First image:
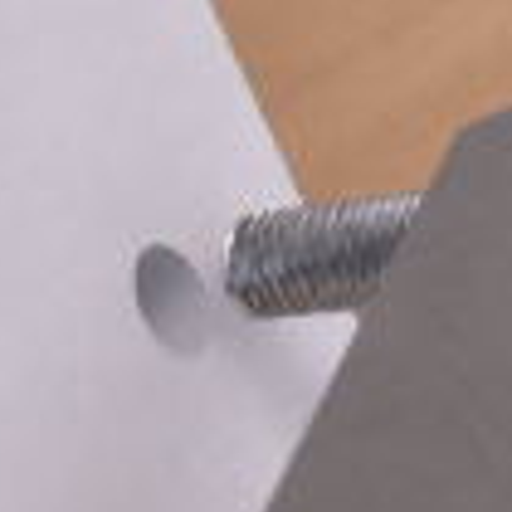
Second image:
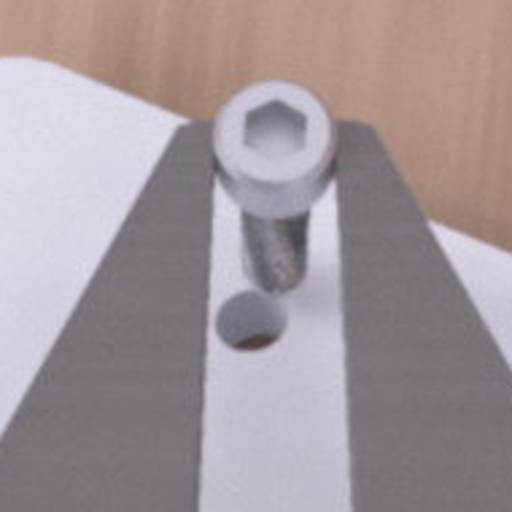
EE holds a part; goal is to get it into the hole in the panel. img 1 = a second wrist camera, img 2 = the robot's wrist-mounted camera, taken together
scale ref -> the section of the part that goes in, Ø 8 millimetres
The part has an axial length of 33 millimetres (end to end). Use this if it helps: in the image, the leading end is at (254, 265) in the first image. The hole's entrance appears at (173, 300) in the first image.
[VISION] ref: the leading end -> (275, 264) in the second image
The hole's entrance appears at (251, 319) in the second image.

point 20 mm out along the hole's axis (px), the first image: (392, 187)
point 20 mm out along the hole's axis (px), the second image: (229, 195)
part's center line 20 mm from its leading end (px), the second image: (275, 187)
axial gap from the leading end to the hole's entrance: 4 mm
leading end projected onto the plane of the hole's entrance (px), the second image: (279, 289)
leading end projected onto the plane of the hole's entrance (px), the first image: (211, 287)
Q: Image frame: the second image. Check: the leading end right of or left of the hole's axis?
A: right
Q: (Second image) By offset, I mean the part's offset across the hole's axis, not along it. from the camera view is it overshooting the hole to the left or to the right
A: to the right
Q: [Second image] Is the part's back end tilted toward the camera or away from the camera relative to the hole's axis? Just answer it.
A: toward
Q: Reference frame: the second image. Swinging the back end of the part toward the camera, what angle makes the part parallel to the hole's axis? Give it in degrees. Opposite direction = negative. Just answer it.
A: -19
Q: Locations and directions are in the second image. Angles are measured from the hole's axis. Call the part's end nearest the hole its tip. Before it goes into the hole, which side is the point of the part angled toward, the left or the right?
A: It's angled toward the left.
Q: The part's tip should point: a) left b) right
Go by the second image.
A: b
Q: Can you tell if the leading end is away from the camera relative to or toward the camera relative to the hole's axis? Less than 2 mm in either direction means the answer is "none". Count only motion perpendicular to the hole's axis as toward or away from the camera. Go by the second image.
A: away
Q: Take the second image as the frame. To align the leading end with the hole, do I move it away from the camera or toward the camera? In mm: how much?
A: toward, 3 mm
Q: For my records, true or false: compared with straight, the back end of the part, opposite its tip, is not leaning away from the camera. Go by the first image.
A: True
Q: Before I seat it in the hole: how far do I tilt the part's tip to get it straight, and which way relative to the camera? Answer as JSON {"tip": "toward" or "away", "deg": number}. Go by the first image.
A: {"tip": "toward", "deg": 12}
